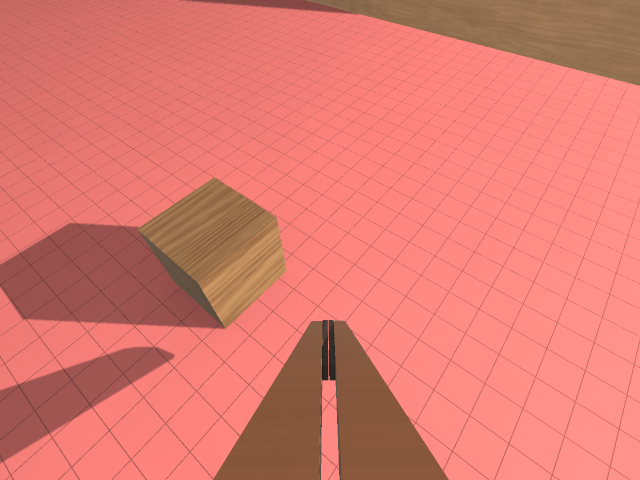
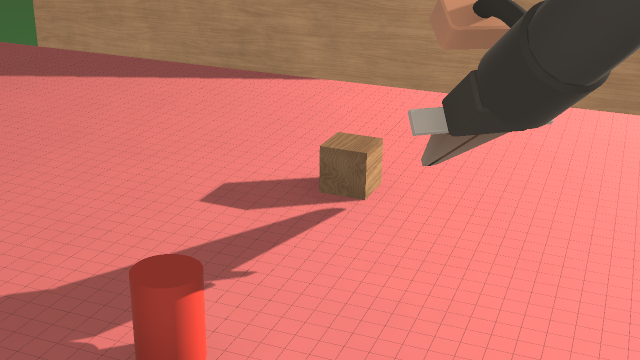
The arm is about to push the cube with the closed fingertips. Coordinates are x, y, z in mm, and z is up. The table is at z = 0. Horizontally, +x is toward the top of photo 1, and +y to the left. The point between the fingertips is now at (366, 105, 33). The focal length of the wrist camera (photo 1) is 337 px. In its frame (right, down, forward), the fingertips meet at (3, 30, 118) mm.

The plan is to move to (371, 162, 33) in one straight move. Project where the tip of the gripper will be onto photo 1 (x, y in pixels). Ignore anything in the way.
(169, 315)

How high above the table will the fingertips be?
33 mm

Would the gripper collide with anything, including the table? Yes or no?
No
